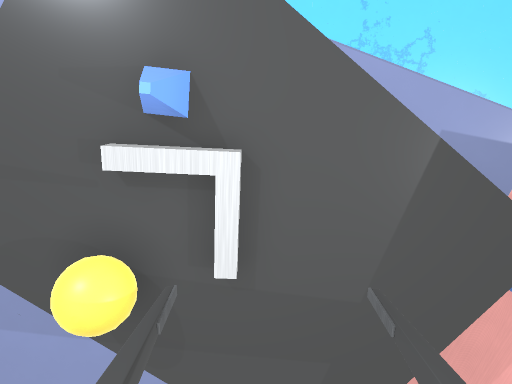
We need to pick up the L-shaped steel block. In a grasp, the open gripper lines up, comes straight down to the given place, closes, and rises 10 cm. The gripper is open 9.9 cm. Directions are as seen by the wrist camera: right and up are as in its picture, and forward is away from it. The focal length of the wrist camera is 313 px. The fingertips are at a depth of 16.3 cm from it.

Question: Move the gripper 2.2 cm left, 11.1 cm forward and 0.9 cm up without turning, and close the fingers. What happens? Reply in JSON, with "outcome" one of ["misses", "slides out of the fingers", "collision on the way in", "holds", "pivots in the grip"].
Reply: {"outcome": "misses"}

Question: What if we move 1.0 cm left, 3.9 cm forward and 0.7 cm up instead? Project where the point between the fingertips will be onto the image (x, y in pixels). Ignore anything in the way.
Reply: [253, 260]
